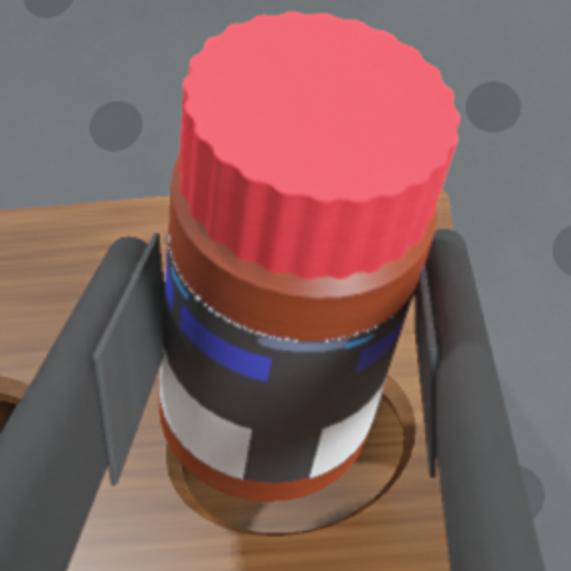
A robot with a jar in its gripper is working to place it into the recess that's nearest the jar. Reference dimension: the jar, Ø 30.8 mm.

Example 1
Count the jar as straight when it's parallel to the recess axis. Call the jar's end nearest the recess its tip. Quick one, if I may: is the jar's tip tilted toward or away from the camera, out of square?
Away

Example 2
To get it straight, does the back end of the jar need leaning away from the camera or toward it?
Away from the camera

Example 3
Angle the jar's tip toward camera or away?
toward

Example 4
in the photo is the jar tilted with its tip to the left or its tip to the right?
left

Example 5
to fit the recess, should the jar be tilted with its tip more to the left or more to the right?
right

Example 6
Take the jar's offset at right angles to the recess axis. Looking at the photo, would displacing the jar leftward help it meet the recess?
No

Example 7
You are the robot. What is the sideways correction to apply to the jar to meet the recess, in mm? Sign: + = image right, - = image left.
+3.3 mm
